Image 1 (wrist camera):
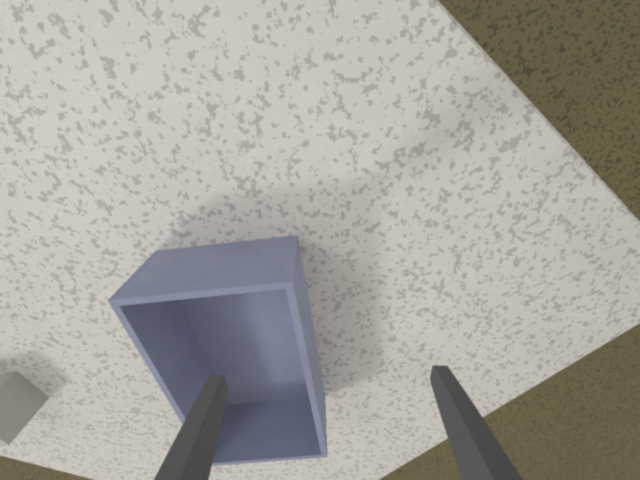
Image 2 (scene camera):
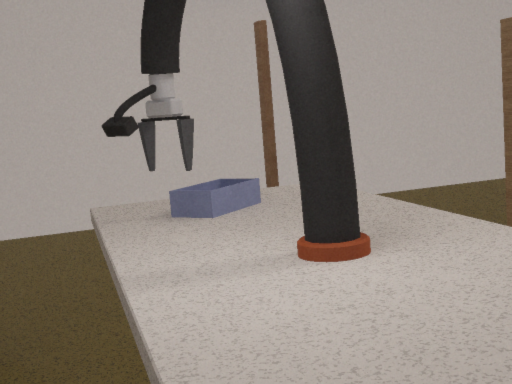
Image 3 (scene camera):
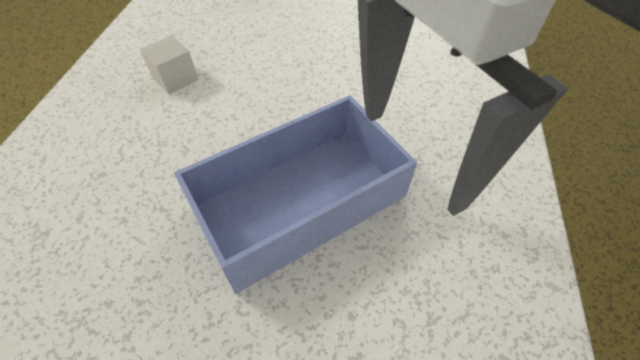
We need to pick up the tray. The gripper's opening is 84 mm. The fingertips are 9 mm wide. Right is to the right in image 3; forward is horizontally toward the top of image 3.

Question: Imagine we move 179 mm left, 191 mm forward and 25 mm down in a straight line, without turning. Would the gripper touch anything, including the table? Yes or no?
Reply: No
